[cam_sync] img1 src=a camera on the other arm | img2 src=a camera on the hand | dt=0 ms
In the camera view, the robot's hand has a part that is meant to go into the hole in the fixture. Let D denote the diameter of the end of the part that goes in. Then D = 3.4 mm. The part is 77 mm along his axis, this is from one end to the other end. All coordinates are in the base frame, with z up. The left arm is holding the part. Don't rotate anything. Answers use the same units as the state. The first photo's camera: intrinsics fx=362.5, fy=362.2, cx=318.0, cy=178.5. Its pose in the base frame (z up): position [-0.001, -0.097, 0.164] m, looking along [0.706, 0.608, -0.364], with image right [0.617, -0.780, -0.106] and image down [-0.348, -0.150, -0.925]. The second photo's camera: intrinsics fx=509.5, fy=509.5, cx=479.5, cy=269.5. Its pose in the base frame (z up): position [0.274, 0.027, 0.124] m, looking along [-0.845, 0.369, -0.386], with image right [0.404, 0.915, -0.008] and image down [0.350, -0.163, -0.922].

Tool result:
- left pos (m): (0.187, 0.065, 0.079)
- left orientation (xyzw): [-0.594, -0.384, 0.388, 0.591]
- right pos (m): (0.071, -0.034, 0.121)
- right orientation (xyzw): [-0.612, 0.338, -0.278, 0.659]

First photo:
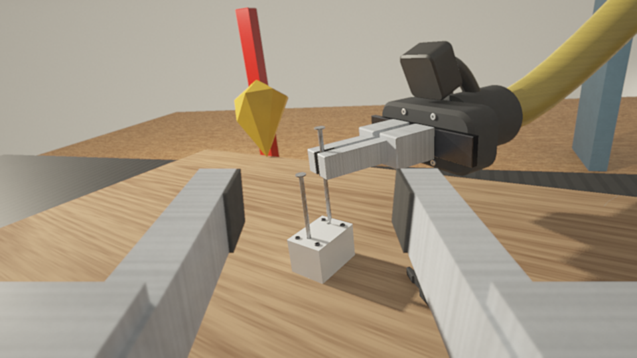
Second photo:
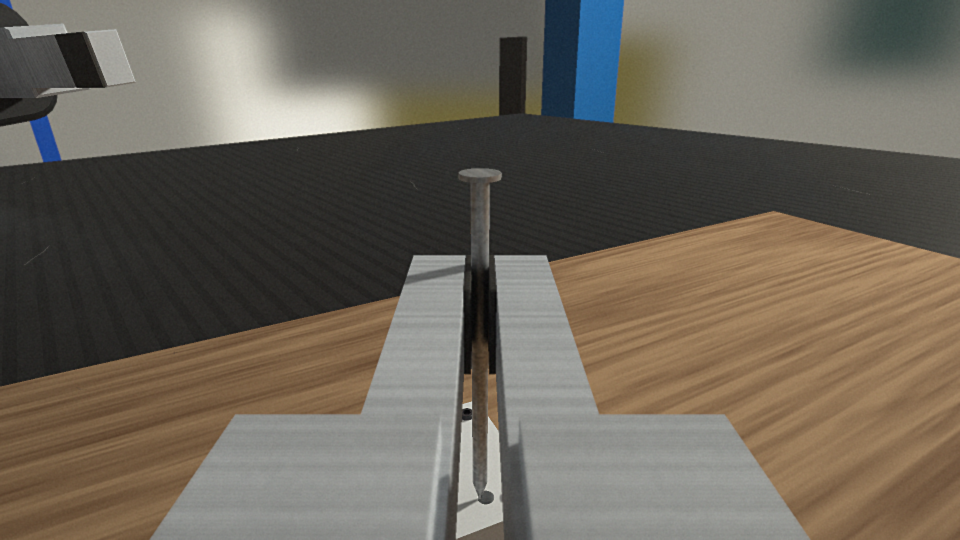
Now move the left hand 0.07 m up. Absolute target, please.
(0.187, 0.065, 0.149)
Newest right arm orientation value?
[-0.612, 0.338, -0.278, 0.659]
